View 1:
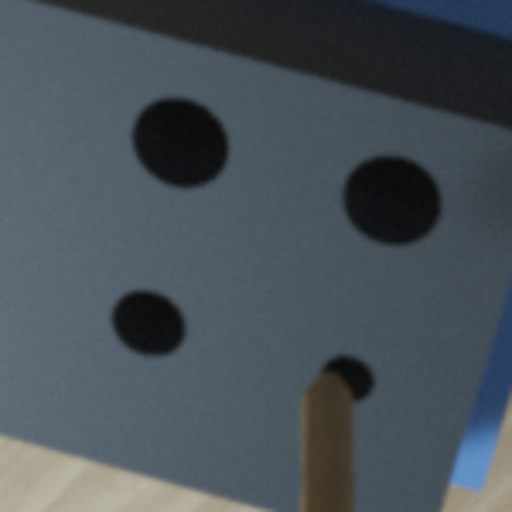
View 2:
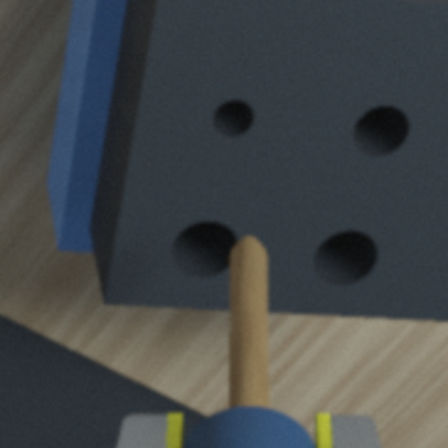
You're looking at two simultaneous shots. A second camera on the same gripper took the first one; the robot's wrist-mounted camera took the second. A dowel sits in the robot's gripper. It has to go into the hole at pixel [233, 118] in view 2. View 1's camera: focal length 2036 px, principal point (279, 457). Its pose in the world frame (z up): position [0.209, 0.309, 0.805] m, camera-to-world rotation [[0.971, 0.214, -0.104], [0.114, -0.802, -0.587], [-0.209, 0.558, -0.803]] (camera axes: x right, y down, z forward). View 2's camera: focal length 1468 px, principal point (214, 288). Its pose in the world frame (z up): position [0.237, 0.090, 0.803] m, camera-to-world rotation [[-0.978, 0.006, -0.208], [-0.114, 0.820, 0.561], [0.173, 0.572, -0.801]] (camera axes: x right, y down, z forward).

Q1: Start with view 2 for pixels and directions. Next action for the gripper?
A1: Swing the dowel's rear end 10 degrees right and 4 degrees away from the camera, pivoting on its tip. Shift the dowel 4.0 mm right and 9.5 mm toward the camera. Then slide it straight in.
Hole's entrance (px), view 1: (347, 379)
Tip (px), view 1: (327, 383)
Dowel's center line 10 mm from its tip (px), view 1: (327, 441)
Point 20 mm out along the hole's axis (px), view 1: (310, 484)
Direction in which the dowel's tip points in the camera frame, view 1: [0.02, -0.58, 0.82]
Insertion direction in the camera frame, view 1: [0.21, -0.56, 0.80]
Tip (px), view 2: (248, 244)
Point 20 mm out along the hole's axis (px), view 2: (261, 191)
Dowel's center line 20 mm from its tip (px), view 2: (248, 331)
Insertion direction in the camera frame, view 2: [-0.17, -0.57, 0.80]
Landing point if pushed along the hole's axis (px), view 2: (226, 180)
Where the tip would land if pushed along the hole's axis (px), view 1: (358, 298)
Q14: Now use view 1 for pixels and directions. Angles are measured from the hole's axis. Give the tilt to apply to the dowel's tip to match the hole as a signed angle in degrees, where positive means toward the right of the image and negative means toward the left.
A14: +11°
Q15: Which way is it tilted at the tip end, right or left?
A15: left
